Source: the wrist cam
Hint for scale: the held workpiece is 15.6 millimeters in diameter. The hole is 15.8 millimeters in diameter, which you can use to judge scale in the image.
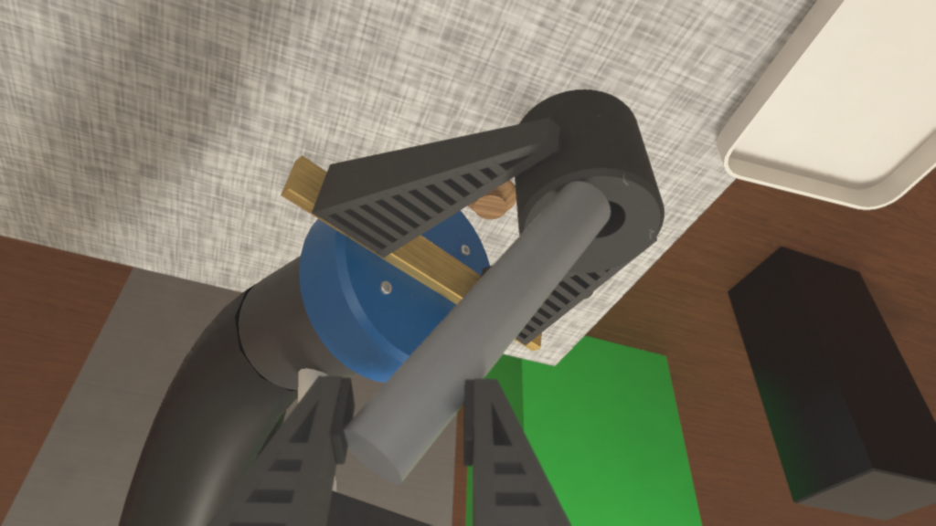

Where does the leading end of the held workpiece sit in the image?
x=584, y=204

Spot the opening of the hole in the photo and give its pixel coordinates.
x=599, y=219

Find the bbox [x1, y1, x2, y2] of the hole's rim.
[573, 200, 625, 237]

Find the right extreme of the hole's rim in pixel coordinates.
x=625, y=214

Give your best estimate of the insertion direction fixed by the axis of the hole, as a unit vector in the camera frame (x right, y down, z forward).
[0.00, -0.74, 0.67]

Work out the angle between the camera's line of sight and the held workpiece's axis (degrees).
45

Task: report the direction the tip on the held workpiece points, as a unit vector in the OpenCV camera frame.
[0.57, -0.60, 0.56]

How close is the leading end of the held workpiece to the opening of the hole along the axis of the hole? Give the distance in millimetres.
7.1 mm

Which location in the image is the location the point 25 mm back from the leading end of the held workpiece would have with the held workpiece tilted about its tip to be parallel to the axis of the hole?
x=597, y=271

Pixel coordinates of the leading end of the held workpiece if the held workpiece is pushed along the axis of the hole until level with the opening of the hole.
x=581, y=188

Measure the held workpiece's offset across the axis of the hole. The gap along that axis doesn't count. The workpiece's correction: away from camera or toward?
Away from the camera.

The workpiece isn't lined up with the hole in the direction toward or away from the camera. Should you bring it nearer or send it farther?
Farther

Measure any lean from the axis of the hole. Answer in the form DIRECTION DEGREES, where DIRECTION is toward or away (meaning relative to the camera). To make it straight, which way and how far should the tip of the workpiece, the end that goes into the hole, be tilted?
toward 12

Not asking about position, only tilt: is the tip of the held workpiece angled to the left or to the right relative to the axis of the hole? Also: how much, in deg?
33° right

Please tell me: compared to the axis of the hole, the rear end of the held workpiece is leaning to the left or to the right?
Left

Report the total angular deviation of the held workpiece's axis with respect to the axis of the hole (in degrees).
35
